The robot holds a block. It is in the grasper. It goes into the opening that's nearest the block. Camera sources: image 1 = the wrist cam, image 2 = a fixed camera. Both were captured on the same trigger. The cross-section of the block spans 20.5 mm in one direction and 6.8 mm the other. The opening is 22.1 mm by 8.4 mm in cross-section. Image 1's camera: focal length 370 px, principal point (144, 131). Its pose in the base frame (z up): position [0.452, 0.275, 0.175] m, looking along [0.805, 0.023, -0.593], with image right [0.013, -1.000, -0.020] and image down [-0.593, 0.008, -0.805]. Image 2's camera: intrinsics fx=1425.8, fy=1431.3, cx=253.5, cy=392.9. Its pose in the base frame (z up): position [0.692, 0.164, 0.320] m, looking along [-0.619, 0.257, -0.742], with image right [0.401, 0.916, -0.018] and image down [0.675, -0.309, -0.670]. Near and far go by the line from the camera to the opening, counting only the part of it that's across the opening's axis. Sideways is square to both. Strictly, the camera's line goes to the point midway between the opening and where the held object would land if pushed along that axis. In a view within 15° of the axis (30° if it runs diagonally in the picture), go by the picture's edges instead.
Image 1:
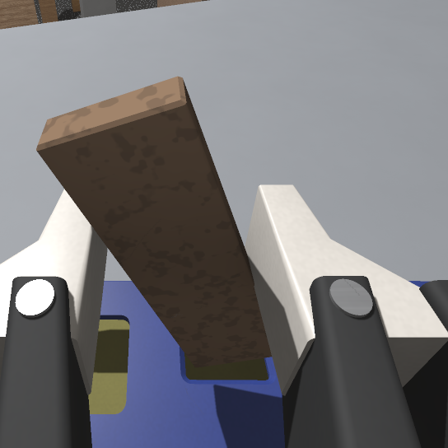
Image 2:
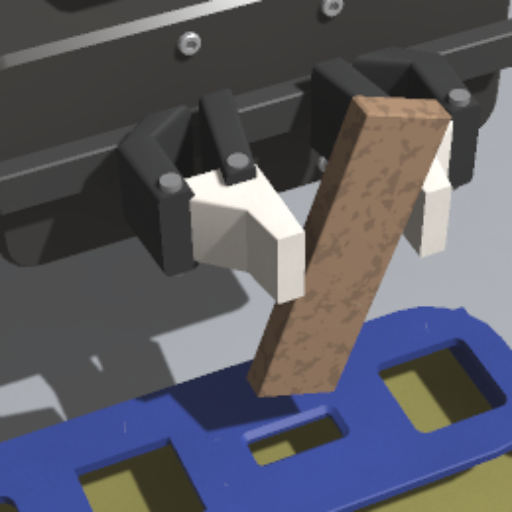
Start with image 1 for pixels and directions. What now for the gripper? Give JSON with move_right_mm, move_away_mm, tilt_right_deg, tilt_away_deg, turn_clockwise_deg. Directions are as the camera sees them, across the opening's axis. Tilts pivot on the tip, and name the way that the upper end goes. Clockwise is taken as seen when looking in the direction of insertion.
{"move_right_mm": -1.2, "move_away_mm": 2.6, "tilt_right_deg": 18, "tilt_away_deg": 9, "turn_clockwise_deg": 0}

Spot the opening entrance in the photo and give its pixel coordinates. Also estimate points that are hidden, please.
(226, 360)

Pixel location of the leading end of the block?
(234, 347)

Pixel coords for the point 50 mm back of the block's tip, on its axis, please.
(166, 220)

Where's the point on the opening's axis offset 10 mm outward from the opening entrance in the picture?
(230, 343)

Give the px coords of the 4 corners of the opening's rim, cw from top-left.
(184, 343), (263, 344), (271, 378), (186, 377)

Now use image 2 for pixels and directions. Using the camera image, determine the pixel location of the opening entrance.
(295, 435)

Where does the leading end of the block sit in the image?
(290, 386)

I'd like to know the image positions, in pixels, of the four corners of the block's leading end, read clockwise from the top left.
(247, 380), (320, 375), (331, 391), (258, 397)

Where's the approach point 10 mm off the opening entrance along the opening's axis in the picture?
(295, 406)

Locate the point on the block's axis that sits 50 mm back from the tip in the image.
(363, 204)

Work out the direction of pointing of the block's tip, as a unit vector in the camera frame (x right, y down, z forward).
[-0.29, 0.75, 0.60]

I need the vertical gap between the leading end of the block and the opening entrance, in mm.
14.1 mm

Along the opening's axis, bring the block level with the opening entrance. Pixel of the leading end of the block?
(290, 426)

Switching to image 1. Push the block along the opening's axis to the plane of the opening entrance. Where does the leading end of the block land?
(228, 372)

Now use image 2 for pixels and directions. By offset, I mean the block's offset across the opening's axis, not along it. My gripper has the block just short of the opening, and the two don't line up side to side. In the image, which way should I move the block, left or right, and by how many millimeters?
Right, 1.2 mm

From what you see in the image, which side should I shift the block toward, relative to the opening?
The right

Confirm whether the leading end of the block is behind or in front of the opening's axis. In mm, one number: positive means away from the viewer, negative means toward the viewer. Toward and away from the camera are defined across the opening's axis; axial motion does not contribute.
2.5

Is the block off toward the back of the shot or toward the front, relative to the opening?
Toward the back
